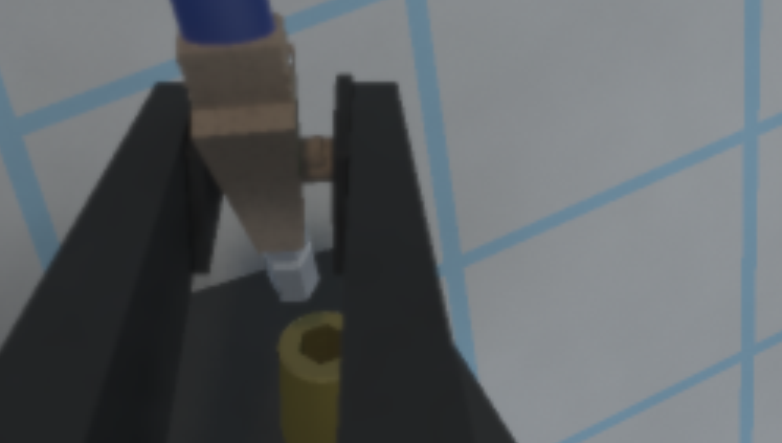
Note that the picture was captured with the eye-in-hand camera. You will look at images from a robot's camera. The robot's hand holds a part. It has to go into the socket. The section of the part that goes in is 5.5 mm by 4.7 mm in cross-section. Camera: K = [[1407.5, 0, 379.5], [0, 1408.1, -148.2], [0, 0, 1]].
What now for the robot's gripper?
Tilt the part's back end 5° right and 21° farther from the camera, pivoting on its tip. Twist it 22° counterclockwise, as seen from its back end. Move the part 3.1 mm right and 1.1 mm farther from the camera. Then guide it straight in.
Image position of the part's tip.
(295, 282)
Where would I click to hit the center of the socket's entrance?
(323, 343)
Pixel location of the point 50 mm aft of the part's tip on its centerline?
(230, 41)
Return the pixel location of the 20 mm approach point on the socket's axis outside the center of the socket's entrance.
(320, 216)
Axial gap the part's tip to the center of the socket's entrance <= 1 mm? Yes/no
no
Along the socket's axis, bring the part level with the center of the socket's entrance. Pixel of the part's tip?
(297, 352)
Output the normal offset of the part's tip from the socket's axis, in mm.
3.3 mm
